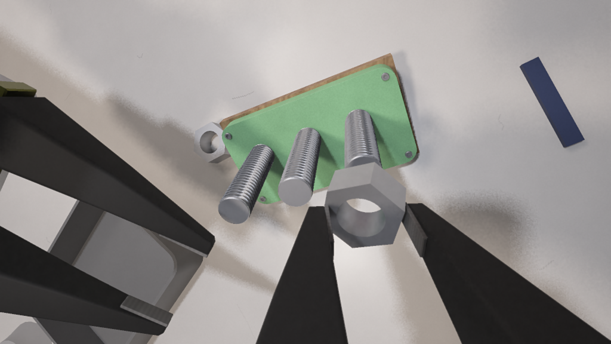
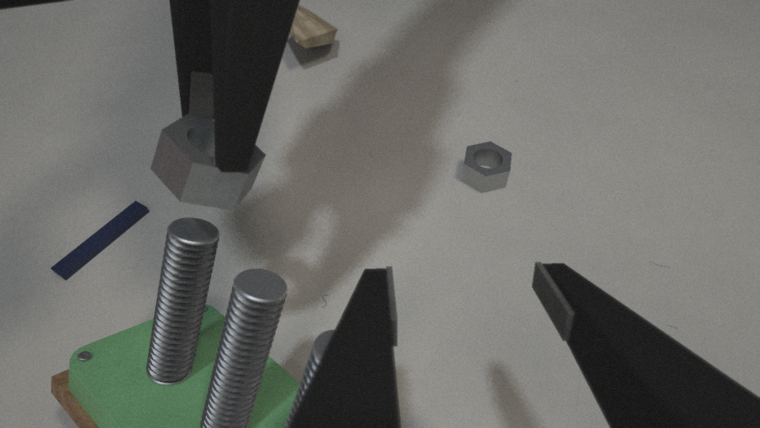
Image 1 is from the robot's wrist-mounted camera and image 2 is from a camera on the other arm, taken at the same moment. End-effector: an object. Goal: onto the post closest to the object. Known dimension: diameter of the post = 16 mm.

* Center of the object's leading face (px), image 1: [365, 194]
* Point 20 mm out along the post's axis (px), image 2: [204, 172]
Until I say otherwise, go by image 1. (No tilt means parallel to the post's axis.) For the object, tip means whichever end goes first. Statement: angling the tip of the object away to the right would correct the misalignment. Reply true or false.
false
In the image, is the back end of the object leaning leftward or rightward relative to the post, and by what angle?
Leftward, 11°
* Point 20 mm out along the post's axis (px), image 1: [366, 198]
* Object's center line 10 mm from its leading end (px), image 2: [213, 153]
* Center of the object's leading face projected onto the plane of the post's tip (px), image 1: [363, 172]
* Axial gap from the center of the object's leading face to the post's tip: 17.6 mm
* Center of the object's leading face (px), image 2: [203, 180]
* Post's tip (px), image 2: [194, 229]
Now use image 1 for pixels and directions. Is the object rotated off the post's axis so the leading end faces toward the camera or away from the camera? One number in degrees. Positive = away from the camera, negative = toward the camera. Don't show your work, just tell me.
-3
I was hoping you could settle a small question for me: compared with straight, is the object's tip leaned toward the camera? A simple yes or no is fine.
Yes
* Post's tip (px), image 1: [363, 172]
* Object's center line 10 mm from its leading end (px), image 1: [362, 211]
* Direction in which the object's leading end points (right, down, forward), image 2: [-0.46, 0.75, 0.48]
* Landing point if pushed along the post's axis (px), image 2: [194, 229]
